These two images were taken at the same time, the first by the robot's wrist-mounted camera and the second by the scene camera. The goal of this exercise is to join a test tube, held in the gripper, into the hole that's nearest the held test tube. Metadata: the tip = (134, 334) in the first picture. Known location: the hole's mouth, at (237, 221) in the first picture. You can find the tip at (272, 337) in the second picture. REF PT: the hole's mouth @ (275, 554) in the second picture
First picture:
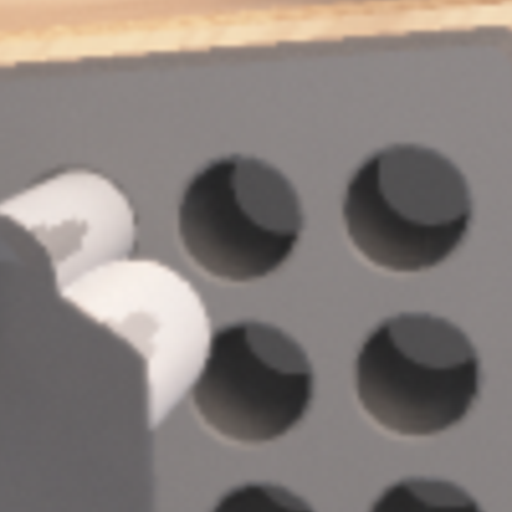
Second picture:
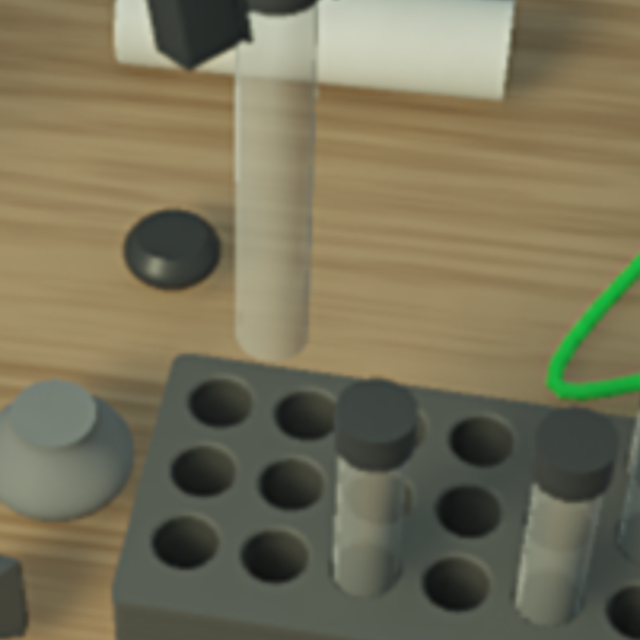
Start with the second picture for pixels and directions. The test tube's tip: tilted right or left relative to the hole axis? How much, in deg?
0°
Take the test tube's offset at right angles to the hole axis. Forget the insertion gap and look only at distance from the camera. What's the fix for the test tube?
Move it toward the camera.
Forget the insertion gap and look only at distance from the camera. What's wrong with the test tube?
Too far from the camera.
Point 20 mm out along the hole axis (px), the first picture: (213, 242)
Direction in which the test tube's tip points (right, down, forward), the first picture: [0.21, -0.21, 0.96]
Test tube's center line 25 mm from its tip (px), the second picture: (273, 258)
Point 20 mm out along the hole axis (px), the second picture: (276, 505)
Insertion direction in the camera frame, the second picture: [0.01, 0.54, 0.84]
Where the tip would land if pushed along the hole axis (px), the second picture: (270, 549)
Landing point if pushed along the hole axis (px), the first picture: (249, 230)
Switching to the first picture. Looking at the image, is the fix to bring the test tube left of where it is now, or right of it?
The fix is to bring it left.
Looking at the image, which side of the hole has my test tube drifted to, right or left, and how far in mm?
Right, 1.7 mm
